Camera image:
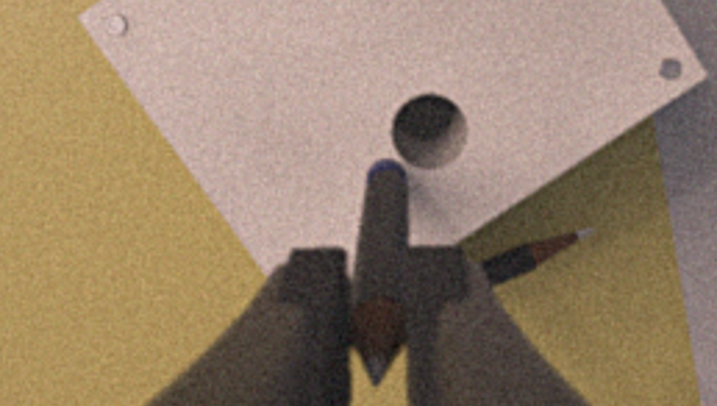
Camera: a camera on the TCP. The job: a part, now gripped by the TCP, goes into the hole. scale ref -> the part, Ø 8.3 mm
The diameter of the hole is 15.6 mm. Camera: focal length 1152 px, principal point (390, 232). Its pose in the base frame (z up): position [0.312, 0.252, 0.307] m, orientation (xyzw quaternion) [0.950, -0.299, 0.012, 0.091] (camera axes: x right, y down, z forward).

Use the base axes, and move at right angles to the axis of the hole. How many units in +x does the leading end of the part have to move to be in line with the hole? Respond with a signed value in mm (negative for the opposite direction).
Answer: 12.2
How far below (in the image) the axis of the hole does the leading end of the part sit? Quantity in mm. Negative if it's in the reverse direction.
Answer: 9.1
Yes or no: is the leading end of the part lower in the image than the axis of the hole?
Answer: Yes
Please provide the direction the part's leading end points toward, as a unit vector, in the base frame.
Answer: [0.10, -0.01, -1.00]
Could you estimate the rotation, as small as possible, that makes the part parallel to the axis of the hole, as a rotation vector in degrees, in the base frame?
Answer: [0, 0, 0]
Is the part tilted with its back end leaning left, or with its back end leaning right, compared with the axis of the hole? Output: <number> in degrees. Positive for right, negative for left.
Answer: 0
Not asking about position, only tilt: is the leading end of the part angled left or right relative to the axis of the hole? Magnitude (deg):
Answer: 0°
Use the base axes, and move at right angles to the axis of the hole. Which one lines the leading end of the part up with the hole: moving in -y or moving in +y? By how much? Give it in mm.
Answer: 2.6 mm +y
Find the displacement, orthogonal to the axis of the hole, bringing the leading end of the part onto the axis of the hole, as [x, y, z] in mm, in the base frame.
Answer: [12.2, 2.6, 1.1]
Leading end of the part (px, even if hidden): (386, 177)
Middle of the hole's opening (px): (429, 131)
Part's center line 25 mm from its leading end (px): (385, 201)
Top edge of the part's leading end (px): (386, 162)
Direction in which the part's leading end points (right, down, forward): [0.01, -0.21, 0.98]
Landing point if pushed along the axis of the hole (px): (386, 176)
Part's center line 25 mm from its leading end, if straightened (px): (386, 201)
